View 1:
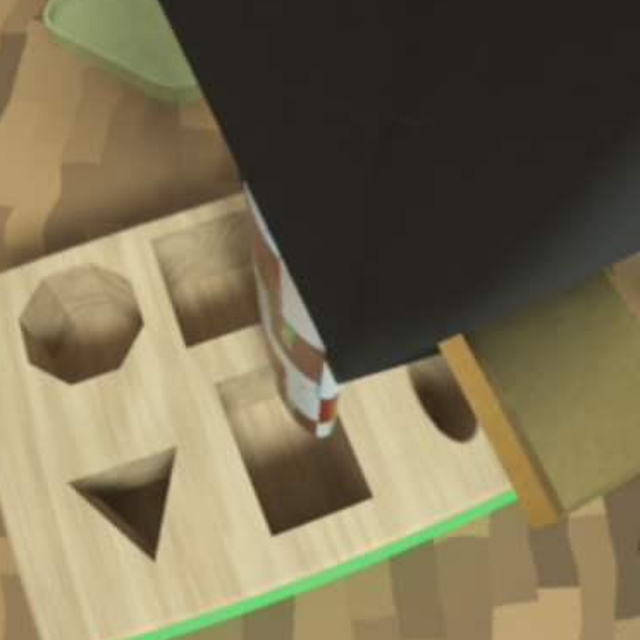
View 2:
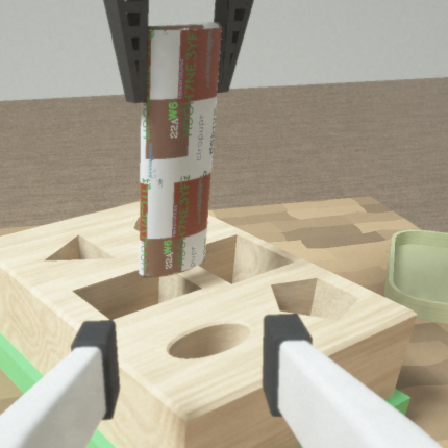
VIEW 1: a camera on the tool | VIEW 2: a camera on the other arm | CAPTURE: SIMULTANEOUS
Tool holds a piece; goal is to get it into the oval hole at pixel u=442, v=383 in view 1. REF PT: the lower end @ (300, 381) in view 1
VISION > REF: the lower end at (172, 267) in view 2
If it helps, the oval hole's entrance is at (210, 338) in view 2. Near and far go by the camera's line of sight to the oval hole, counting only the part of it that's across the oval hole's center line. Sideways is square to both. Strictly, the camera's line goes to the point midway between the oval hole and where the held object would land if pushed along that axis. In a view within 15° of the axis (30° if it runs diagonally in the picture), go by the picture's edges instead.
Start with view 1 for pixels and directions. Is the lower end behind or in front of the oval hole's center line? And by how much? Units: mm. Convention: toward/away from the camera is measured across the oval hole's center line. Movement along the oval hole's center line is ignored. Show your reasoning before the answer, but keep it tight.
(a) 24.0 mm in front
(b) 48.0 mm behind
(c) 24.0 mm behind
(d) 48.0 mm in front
View 1: lower end at (300, 381), oval hole at (442, 383)
View 2: lower end at (172, 267), oval hole at (210, 338)
Let g be the gap along the axis, d the offset away from view 1's camera, and s the offset to the right in view 1
s ≈ -36.1 mm
In view 1 it looks -25.9 mm out along the axis: 0.38 g + 0.9 d + 0.22 s = -25.9
In view 2 it looks 28.8 mm out along the axis: 0.85 g - 0.08 d - 0.52 s = 28.8
Solving: g = 9.5 mm, d = -24.0 mm
Final answer: a
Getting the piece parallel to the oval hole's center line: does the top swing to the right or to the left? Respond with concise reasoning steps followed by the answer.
Lower end at (300, 381)
50 mm back along its center line: (300, 309)
If it were straight, that would be at (314, 313)
The difference has a component of 13.4 px to the left
At about 4.73 px/mm, that's 13.4 / 4.73 = 2.8 mm
Its top leans asin(2.8 / 50) = 3° that way, so its lower end points to the right
Final answer: Right
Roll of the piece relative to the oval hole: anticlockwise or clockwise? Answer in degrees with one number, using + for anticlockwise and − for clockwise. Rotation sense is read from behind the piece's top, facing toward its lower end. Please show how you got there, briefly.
Across its lower end, its midline runs from (280, 389) to (320, 372)
Matched to the oval hole, that would run from (279, 388) to (320, 373)
So it's rolled about 2° anticlockwise
Final answer: 2
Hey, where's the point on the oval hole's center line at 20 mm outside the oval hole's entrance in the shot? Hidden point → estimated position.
(460, 362)
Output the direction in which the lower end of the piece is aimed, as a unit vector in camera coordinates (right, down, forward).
[-0.01, 0.40, 0.92]
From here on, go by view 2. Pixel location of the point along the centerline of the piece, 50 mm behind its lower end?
(178, 145)
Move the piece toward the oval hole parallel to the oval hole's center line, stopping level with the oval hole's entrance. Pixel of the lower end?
(171, 287)
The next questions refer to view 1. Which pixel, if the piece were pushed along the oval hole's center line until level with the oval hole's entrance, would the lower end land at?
(298, 390)
